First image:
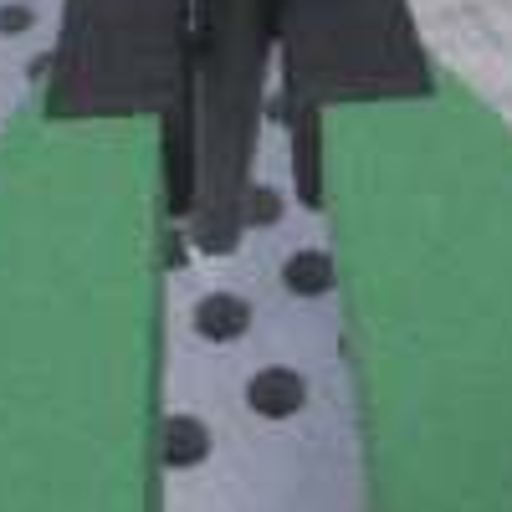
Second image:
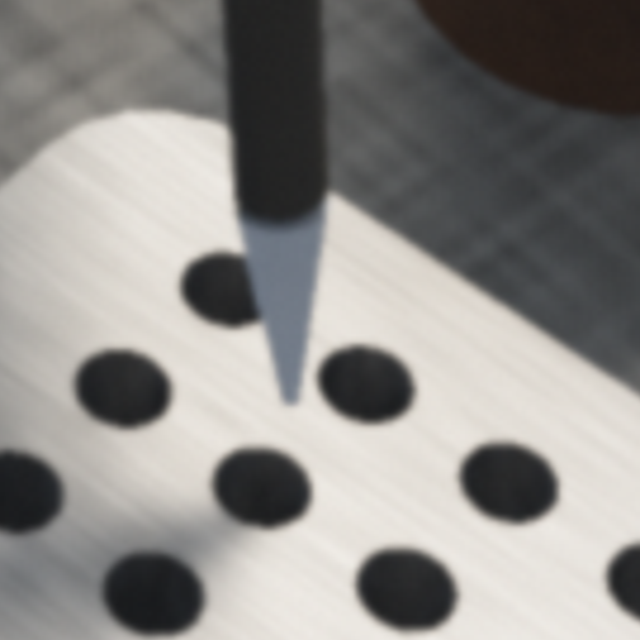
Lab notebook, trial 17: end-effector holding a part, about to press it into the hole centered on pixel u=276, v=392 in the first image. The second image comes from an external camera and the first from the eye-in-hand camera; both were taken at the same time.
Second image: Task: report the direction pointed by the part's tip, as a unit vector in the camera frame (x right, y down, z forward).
[0.15, 0.76, 0.64]
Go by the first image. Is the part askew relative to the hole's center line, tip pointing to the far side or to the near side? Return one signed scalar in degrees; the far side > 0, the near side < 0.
17
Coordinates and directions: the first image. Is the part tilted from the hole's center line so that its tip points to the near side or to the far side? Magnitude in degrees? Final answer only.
far side, 17°
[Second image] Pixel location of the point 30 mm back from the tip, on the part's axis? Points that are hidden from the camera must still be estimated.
(274, 65)
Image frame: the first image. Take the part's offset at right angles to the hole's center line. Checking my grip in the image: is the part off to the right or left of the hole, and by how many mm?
Left, 7.4 mm
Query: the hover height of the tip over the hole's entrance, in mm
8.9 mm
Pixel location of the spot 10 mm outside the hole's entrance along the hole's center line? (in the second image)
(141, 308)
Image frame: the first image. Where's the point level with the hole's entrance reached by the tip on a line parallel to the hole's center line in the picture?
(212, 324)
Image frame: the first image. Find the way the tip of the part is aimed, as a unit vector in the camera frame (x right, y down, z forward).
[-0.07, 0.57, 0.82]
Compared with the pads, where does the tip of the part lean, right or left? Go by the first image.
left
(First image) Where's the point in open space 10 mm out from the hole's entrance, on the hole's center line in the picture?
(274, 348)
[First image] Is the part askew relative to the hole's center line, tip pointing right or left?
left
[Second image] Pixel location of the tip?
(290, 401)
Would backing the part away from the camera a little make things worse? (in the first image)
Yes
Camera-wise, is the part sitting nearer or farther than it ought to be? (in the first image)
farther
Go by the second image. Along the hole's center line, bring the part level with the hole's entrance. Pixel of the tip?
(270, 471)
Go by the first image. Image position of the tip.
(207, 284)
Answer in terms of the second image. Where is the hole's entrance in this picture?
(123, 388)
